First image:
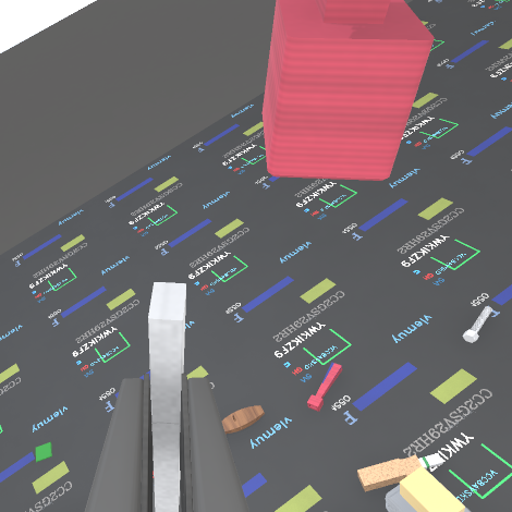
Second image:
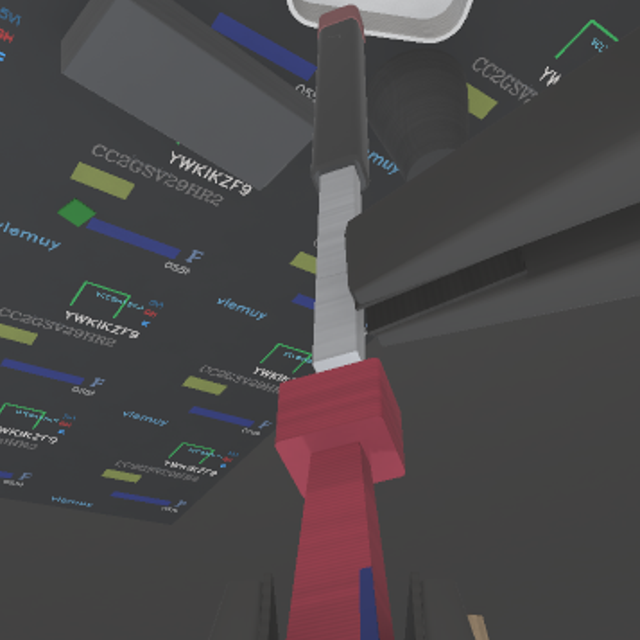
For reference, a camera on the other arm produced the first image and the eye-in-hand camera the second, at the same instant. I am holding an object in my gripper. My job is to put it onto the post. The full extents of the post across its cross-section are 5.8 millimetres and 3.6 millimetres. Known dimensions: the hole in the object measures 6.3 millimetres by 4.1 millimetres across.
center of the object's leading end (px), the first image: (319,144)
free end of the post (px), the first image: (167,300)
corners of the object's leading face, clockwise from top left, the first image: (261,113), (363,116), (390,183), (267,178)
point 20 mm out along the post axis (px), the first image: (168,112)
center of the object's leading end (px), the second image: (340,398)
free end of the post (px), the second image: (339,367)
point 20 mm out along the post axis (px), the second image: (338,485)
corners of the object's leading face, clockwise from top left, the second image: (277,381), (378,354), (401,413), (306,438)
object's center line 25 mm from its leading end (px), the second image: (342,608)
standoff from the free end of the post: 20 mm
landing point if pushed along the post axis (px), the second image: (341,284)
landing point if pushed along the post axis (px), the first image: (278,335)
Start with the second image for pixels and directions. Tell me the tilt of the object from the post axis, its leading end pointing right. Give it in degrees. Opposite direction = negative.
-0.4
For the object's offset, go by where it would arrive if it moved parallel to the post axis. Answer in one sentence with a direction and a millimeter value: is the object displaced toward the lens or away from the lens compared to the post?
It is displaced 12 mm toward the lens.
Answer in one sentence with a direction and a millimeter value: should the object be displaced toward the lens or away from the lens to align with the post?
It should be displaced 12 mm away from the lens.
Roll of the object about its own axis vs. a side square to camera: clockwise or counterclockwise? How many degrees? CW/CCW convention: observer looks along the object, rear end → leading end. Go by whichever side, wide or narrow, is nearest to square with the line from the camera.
counterclockwise, 18.8°
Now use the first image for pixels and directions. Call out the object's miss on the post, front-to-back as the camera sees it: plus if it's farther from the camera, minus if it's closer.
-4 mm
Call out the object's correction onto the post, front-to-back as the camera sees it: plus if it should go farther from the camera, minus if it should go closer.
+4 mm
